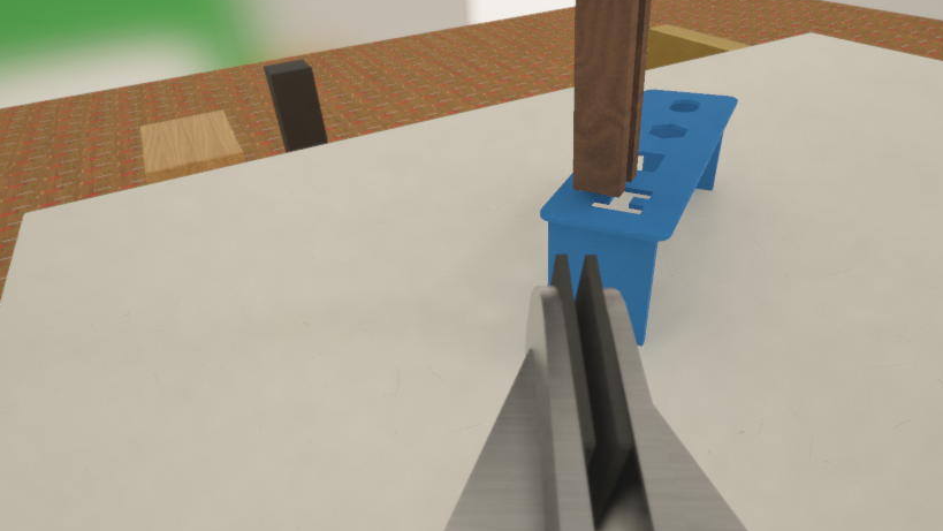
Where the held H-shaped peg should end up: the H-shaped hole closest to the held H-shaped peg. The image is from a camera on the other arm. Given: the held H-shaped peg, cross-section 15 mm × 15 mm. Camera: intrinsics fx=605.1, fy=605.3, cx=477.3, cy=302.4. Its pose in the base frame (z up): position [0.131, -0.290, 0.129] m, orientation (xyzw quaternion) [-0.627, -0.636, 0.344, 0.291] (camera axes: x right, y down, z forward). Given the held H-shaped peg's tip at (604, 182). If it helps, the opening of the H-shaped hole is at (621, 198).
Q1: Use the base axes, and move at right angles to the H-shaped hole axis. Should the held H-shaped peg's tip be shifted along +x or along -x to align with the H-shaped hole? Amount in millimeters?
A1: 5 mm +x
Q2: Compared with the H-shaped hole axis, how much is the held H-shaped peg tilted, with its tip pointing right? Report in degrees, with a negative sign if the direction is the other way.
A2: 1
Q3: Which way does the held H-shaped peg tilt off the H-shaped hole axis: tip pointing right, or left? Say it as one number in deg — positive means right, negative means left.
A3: 1
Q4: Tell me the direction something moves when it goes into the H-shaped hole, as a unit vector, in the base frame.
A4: [0.00, 0.00, -1.00]
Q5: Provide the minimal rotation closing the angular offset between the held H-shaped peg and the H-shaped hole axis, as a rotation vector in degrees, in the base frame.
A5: [-1, -3, 0]
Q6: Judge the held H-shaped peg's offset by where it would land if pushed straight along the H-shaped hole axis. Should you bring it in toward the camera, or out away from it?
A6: In toward the camera
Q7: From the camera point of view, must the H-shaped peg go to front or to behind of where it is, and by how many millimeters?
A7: To front, 4 mm
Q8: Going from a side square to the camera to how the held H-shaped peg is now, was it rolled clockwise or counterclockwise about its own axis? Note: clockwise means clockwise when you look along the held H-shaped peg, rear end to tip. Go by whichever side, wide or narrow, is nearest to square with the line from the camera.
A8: clockwise
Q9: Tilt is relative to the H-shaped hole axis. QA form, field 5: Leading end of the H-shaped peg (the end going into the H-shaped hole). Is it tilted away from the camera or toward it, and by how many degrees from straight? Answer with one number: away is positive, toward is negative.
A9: 3°
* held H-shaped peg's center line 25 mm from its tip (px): (608, 104)
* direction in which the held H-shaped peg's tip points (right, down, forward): [0.09, 0.77, 0.63]
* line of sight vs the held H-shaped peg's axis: 62°
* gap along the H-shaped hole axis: 3 mm
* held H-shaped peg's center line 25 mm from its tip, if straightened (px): (610, 102)
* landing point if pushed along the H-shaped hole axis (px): (604, 191)
